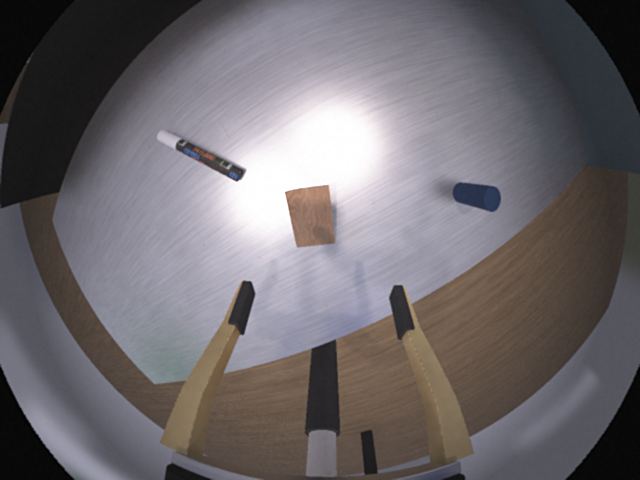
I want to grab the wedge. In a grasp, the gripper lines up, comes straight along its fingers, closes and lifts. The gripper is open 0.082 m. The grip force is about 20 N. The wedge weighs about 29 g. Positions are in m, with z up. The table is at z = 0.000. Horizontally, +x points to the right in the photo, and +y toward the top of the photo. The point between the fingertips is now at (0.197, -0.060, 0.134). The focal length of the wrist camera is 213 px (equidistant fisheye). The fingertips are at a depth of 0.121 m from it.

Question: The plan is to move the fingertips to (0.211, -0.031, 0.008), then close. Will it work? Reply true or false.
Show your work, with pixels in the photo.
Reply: Open fingertips: (299, 207) and (373, 209)
Their height above the table: 0.008 m
Way in: a finger hits the wedge at (291, 216).
Answer: false
